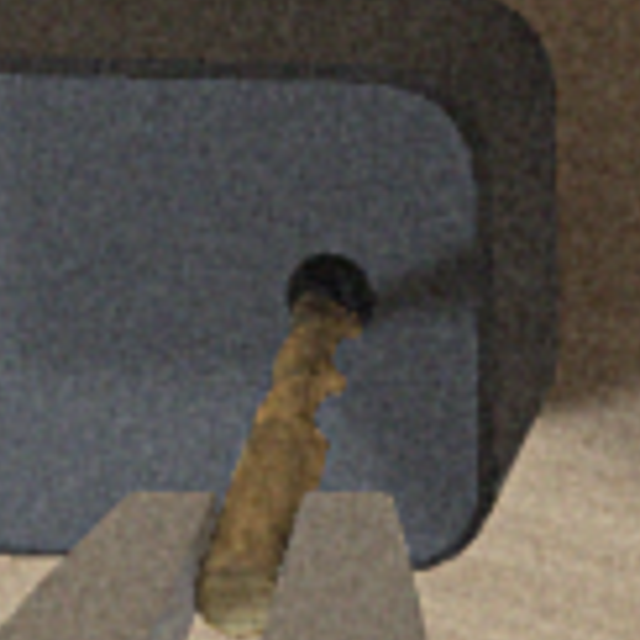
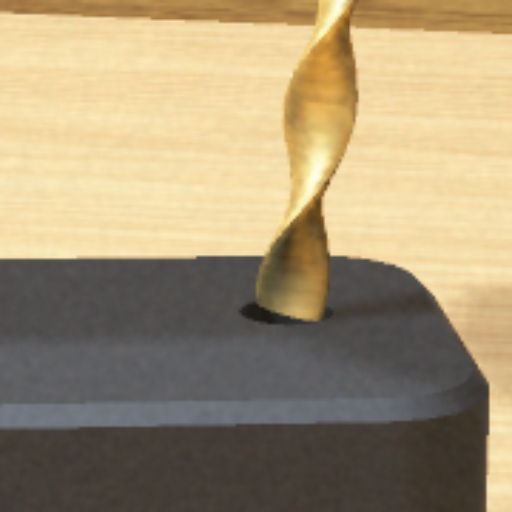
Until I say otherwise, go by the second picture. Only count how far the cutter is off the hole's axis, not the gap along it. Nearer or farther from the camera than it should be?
nearer

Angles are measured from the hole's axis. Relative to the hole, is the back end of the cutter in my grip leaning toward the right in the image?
Yes

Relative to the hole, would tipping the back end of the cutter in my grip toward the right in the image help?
No

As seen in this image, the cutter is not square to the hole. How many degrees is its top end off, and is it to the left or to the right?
7 degrees, to the right
